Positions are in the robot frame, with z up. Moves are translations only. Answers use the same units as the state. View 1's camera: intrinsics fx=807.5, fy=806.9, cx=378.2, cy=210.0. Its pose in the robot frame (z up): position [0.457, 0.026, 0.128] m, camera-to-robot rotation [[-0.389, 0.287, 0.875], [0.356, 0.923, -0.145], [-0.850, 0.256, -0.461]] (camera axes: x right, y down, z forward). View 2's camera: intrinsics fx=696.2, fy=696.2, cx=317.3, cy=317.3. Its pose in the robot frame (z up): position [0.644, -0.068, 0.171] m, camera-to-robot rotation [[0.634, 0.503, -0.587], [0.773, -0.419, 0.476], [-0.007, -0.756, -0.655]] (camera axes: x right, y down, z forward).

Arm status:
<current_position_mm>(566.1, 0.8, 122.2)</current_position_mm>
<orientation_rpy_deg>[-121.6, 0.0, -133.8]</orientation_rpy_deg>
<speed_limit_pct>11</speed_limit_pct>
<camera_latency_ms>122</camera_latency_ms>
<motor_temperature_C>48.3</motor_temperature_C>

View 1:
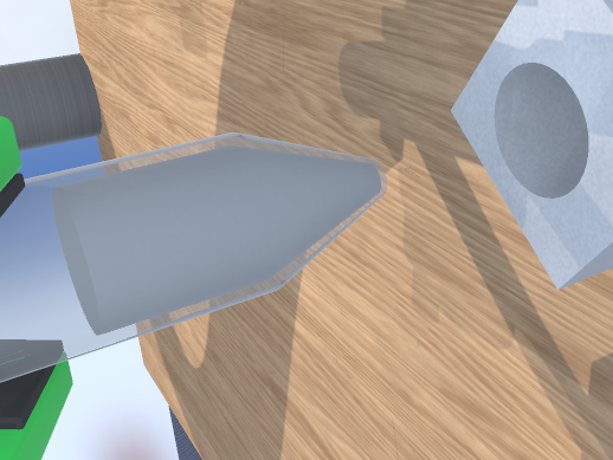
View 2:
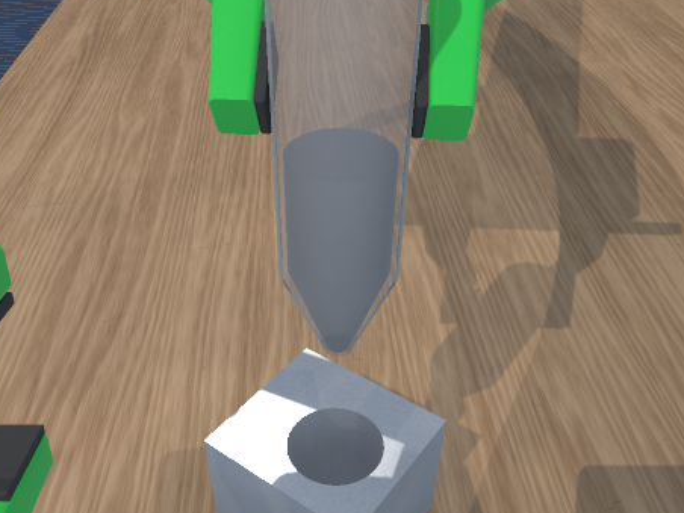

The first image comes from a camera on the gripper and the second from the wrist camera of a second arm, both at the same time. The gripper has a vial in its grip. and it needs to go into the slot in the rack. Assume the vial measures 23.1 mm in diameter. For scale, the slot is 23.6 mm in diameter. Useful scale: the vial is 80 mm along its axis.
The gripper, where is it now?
(566.1, 0.8, 122.2)
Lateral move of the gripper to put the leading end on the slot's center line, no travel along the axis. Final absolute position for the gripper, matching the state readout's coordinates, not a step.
(566.0, 0.7, 122.2)
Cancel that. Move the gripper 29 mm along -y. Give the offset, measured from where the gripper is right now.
(0.0, -29.0, 0.0)
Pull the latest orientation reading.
[-121.6, 0.0, -133.8]
